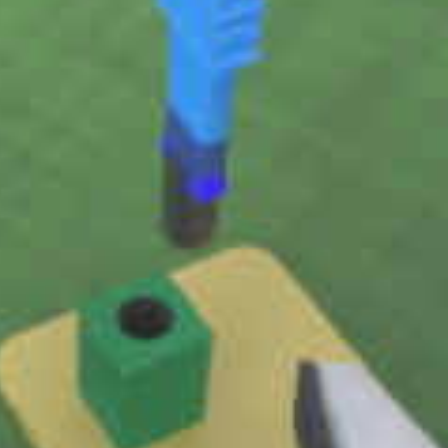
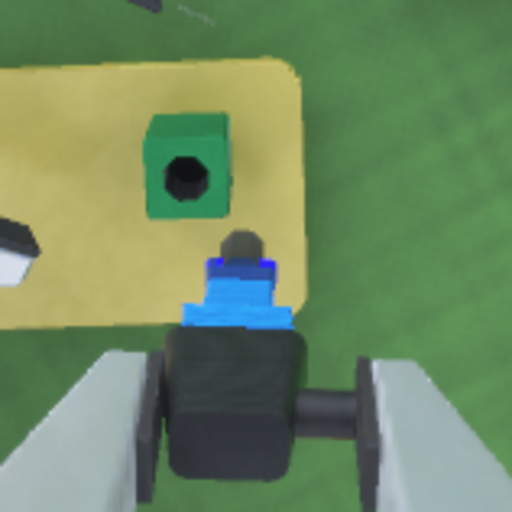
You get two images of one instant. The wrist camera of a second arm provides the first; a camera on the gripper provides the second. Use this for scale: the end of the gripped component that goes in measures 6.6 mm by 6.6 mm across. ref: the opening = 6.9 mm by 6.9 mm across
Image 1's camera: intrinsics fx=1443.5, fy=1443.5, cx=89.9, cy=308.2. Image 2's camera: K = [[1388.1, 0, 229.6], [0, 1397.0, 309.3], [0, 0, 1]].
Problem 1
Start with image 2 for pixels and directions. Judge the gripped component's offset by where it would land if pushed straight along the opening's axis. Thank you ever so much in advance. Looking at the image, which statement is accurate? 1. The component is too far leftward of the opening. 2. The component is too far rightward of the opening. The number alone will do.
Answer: 2

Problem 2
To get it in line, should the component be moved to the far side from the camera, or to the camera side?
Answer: To the camera side, 9.1 mm.
